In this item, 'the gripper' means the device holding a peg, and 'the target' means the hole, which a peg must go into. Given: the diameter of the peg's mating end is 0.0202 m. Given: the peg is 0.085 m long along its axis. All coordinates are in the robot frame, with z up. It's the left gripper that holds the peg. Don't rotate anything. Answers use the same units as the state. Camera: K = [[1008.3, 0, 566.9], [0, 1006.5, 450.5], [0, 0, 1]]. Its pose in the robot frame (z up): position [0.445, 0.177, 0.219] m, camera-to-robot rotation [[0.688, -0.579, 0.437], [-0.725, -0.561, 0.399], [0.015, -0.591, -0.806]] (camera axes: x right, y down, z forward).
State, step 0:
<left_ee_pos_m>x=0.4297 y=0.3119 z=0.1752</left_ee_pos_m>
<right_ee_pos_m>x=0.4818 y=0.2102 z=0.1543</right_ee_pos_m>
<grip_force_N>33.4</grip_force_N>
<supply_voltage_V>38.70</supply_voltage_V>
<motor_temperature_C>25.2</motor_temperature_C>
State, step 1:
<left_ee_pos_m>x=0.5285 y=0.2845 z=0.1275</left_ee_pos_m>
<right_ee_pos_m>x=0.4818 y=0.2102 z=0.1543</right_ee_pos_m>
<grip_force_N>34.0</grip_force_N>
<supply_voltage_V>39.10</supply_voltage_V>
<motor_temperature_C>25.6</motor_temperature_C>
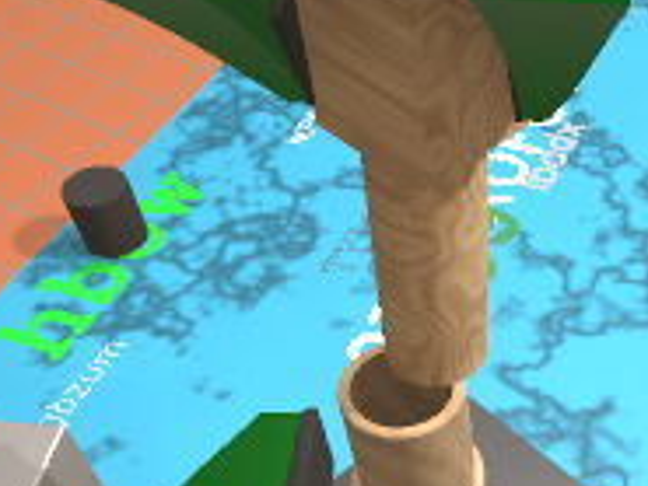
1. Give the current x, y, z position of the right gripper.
x=0.4818 y=0.2102 z=0.1543

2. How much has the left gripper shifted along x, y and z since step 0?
x=0.0988 y=-0.0274 z=-0.0477
